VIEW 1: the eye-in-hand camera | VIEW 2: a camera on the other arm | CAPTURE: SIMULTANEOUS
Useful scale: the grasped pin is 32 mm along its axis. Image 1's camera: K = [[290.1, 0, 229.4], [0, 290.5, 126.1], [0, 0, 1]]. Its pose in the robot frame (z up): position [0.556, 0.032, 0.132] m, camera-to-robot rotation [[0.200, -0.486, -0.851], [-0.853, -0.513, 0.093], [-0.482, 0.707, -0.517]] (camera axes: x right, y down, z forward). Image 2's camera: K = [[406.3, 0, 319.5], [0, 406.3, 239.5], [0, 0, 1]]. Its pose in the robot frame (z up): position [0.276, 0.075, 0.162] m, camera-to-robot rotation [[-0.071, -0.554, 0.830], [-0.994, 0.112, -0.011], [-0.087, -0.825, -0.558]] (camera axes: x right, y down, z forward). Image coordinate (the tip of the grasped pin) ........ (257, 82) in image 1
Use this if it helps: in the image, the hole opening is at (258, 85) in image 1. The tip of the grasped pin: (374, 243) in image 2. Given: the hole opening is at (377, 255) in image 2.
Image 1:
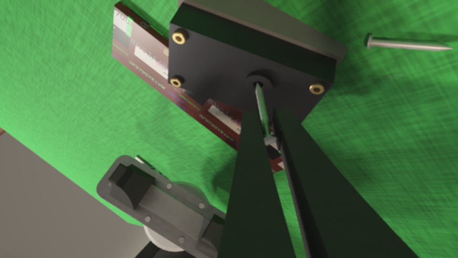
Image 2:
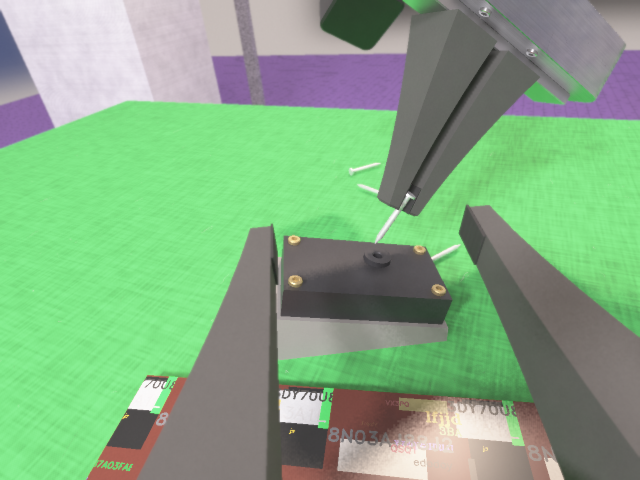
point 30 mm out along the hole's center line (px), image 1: (243, 134)
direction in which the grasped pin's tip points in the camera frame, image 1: [-0.10, -0.84, 0.53]
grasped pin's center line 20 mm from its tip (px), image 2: (396, 213)
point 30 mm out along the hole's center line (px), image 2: (391, 204)
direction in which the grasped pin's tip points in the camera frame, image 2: [-0.49, 0.78, 0.40]
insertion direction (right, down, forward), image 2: [-0.14, 0.83, 0.54]
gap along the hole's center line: 3.4 mm
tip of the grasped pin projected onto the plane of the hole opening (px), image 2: (373, 248)
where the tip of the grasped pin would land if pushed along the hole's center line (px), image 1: (259, 77)

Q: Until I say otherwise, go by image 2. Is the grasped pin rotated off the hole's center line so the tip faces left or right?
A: left

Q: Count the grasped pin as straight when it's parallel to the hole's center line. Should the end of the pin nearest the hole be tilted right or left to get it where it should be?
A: right

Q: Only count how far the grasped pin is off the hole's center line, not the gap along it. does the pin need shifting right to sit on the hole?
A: yes

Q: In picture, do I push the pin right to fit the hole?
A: Yes

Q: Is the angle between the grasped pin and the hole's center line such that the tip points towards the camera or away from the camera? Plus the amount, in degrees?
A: 11° towards

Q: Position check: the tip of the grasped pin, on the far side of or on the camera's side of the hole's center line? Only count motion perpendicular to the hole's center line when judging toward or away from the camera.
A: far side

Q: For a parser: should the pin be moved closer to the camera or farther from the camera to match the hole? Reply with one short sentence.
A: It should be moved closer to the camera.
